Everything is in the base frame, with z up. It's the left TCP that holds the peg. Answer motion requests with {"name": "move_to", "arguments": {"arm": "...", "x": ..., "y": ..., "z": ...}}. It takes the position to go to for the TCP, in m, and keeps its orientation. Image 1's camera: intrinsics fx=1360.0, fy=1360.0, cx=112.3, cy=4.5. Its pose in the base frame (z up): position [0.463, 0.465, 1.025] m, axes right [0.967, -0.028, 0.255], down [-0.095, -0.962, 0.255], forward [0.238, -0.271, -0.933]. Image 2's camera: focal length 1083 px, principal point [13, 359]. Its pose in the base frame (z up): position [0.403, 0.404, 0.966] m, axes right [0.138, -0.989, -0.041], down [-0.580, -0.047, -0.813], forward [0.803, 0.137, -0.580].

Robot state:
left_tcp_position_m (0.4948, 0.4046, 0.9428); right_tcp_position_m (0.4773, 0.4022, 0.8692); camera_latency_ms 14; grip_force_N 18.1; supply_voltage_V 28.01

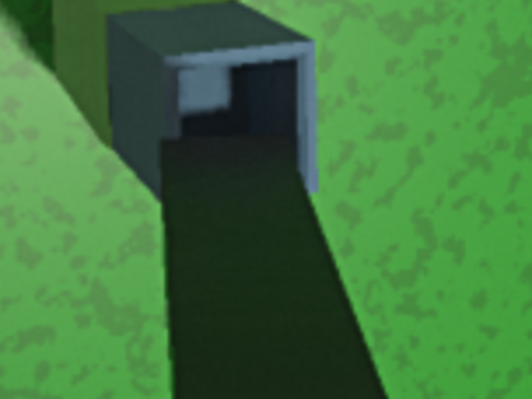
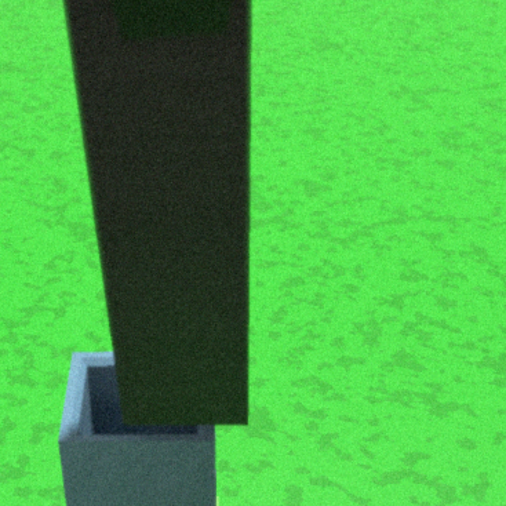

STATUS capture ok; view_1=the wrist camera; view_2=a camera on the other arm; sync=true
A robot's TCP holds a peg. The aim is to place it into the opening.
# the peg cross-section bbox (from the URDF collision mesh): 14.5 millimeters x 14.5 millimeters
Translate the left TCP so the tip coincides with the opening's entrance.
{"name": "move_to", "arguments": {"arm": "left", "x": 0.4994, "y": 0.4103, "z": 0.9363}}
